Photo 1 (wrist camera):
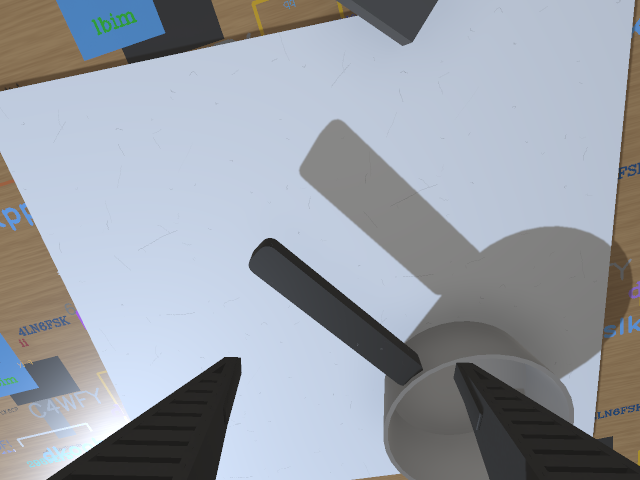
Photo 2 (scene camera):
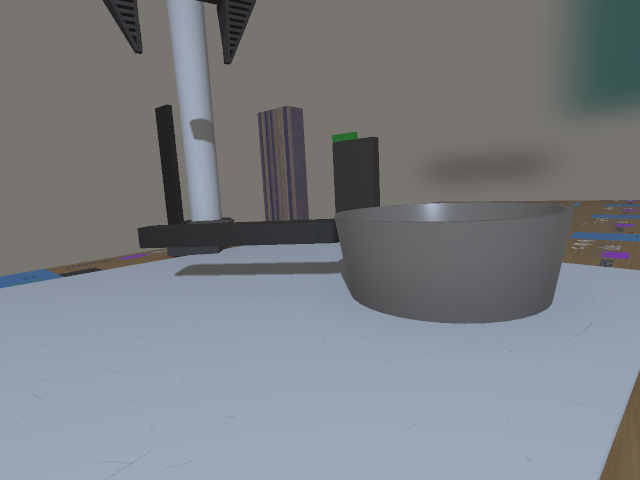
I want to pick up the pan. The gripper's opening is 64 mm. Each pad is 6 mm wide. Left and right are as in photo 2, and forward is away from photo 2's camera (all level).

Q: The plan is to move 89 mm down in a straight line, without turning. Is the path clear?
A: Yes.
